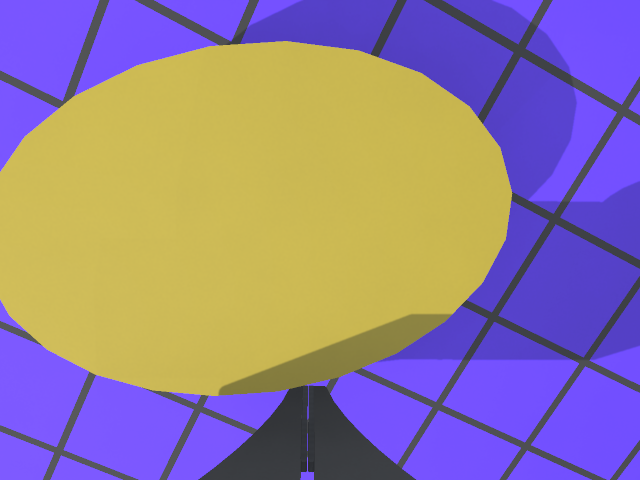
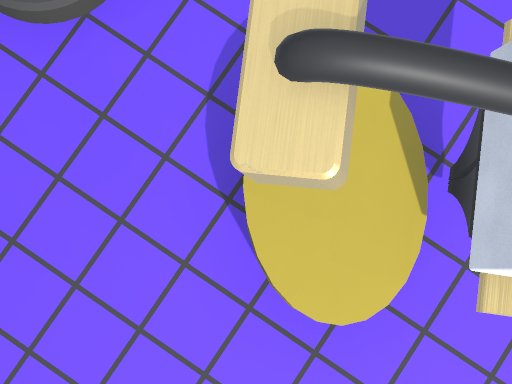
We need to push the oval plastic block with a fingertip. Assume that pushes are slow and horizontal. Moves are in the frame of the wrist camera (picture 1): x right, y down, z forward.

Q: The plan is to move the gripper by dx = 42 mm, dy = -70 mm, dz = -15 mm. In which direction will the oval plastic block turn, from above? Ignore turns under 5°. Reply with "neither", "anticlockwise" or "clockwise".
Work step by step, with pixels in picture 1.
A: The push goes from (308, 390) to (450, 170).
In picture 1, it goes mostly up.
The center of mass is at (257, 219). Projected to the push's height, it's at (261, 213).
The push's line passes right of the center of mass.
Pushing up, right of the center of mass, turns it counterclockwise.
Answer: anticlockwise

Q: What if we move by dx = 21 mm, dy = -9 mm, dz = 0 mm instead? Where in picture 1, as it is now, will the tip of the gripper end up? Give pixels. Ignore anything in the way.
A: (372, 362)
